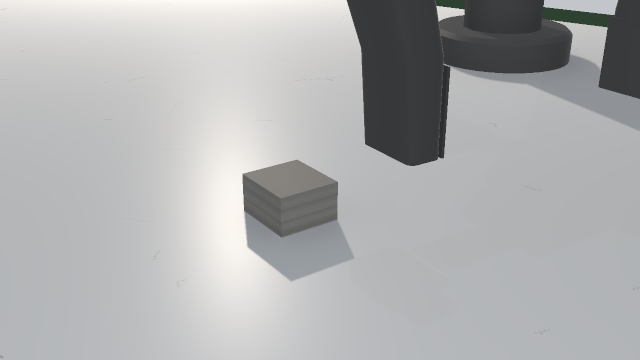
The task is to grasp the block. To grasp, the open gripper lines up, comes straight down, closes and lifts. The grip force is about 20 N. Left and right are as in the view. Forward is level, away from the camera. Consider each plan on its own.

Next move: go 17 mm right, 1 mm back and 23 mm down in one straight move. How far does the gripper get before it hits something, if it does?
All the way

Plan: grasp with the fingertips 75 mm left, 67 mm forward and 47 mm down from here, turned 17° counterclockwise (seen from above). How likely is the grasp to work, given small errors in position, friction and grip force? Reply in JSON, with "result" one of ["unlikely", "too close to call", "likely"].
{"result": "too close to call"}

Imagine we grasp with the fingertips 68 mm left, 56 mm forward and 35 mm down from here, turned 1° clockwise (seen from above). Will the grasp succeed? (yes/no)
no

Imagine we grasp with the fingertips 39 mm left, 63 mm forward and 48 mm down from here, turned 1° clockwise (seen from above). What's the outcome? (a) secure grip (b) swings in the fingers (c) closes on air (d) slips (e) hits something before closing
e

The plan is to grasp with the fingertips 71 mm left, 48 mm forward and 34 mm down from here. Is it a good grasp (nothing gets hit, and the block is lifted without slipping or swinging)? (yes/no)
no
